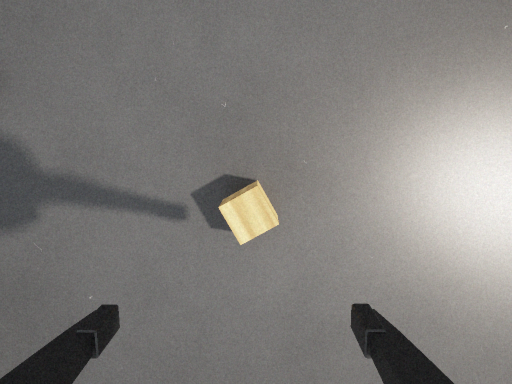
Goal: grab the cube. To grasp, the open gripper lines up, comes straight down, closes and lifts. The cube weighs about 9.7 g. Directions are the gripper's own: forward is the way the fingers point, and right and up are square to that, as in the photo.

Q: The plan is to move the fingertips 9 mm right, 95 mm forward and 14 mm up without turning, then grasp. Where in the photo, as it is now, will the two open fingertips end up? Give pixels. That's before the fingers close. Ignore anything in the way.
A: (192, 218) and (327, 217)

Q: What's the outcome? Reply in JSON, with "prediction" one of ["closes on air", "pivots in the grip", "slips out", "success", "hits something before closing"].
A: {"prediction": "success"}
